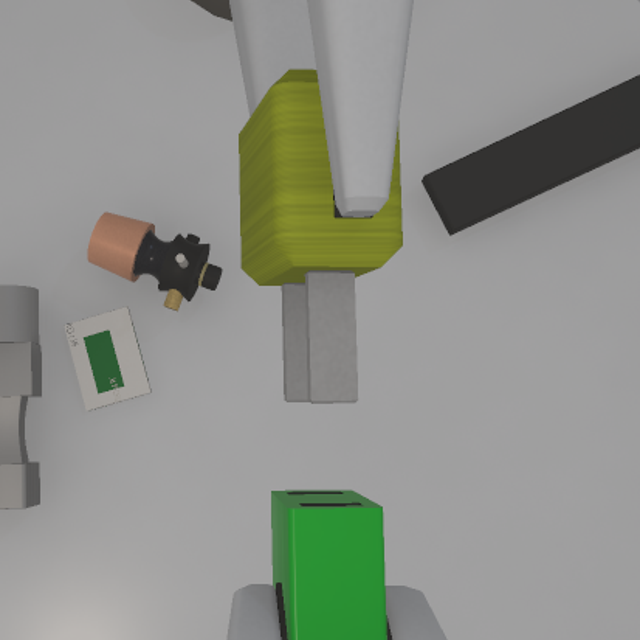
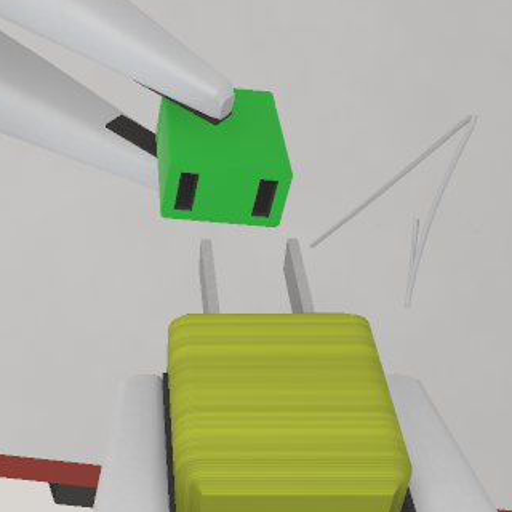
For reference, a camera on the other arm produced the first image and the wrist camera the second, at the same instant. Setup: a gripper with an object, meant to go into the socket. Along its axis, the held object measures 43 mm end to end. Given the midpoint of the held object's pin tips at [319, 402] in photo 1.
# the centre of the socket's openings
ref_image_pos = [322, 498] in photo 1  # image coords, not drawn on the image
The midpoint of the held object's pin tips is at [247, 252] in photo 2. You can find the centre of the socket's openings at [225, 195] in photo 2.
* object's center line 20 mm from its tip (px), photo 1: [315, 258]
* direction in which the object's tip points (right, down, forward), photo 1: [0.01, 1.00, -0.08]
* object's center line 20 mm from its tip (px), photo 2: [264, 359]
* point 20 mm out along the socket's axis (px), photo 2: [239, 286]
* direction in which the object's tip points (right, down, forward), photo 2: [0.01, -0.57, 0.82]
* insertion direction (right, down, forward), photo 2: [0.01, -0.57, 0.82]
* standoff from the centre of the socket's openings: 12.7 mm
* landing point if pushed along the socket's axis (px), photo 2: [238, 197]
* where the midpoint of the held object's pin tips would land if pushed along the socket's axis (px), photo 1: [321, 496]
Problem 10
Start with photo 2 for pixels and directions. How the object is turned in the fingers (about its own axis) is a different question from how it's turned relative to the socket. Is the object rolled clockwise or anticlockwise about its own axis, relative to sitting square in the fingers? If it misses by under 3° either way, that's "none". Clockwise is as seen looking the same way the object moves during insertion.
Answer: none
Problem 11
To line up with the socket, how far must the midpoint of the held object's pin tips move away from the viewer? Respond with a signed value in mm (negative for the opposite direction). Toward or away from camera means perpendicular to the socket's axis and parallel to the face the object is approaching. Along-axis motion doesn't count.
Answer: -0.8
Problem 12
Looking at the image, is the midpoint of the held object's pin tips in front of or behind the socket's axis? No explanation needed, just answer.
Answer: behind
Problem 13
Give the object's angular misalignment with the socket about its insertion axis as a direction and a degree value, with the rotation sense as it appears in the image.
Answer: anticlockwise 7 deg
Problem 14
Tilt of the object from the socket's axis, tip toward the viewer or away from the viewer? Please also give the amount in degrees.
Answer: 0°
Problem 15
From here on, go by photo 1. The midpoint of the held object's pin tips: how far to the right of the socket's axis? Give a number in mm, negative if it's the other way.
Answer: -0.1
